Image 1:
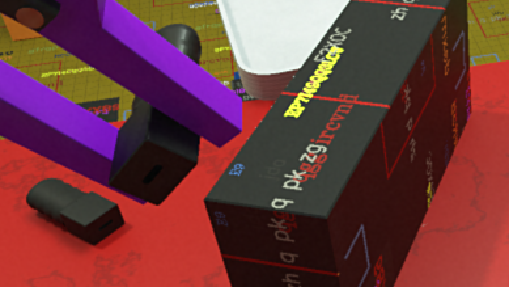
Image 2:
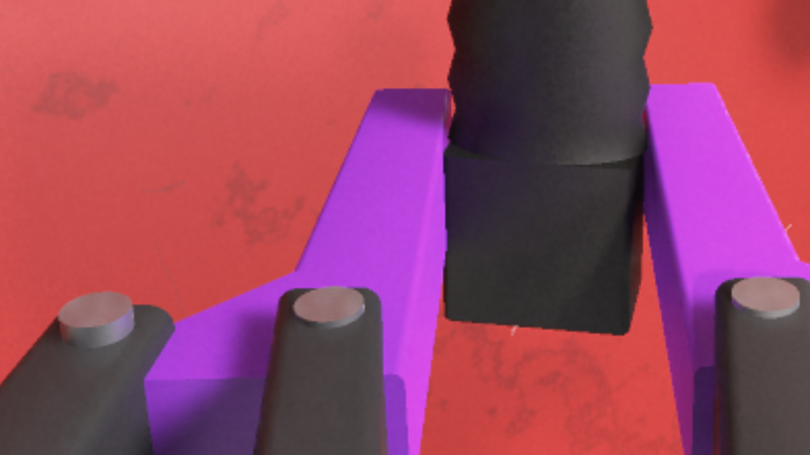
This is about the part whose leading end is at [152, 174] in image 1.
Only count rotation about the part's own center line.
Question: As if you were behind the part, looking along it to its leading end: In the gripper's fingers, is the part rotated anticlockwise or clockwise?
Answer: clockwise
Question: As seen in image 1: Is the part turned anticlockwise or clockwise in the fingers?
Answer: anticlockwise
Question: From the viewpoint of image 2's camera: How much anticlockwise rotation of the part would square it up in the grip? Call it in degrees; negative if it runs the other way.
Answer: +10
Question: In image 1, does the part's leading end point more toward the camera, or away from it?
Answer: toward
